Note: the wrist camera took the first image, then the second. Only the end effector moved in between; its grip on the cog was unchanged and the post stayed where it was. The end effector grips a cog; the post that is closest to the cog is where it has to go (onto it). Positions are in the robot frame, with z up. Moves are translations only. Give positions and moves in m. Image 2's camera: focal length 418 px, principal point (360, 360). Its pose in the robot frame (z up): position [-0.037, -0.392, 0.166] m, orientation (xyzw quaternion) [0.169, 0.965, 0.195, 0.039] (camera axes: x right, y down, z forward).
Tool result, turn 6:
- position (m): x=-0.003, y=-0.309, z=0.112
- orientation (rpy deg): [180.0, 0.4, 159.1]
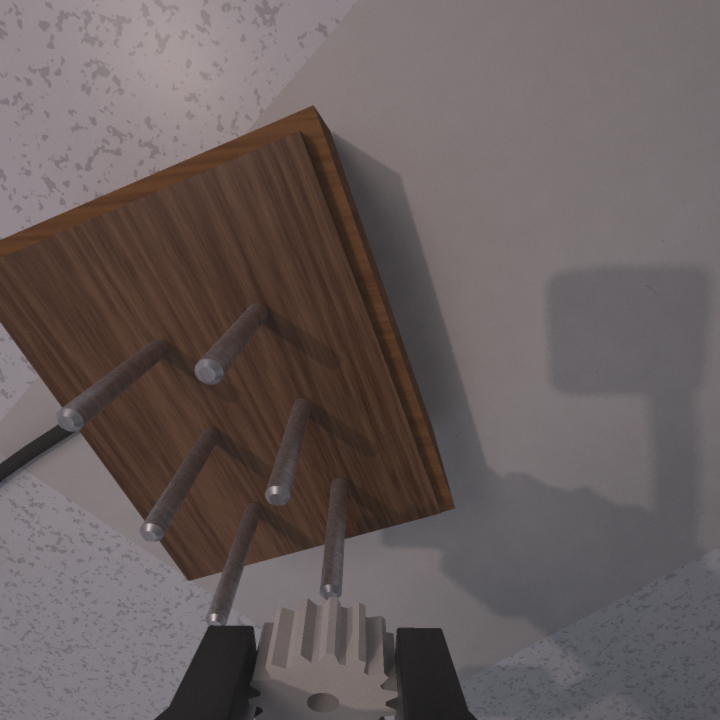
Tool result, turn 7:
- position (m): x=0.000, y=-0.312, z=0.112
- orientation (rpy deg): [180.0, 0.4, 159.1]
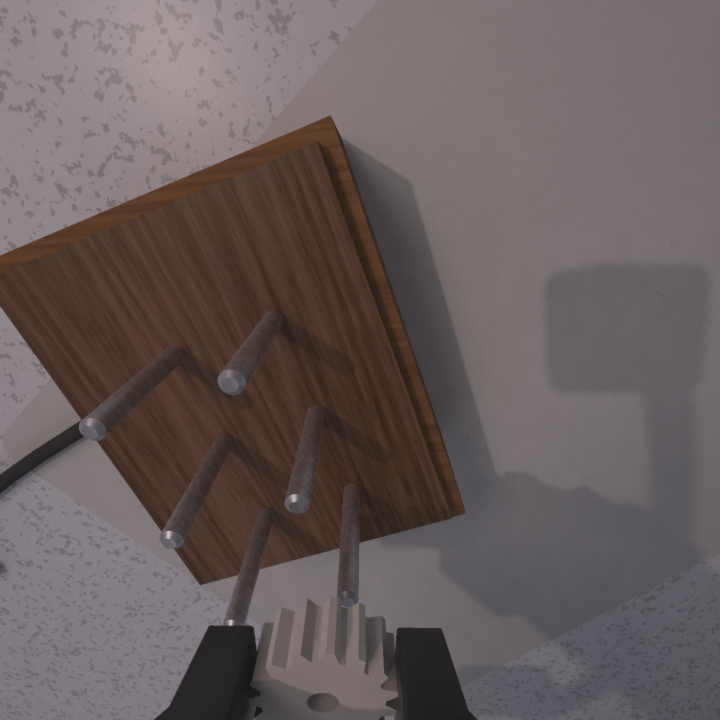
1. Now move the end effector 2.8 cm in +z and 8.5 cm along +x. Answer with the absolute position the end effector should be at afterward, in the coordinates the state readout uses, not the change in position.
x=0.085, y=-0.312, z=0.140
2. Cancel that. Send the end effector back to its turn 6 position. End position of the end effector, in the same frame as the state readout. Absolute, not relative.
x=-0.003, y=-0.309, z=0.112
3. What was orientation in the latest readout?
[180.0, 0.4, 159.1]
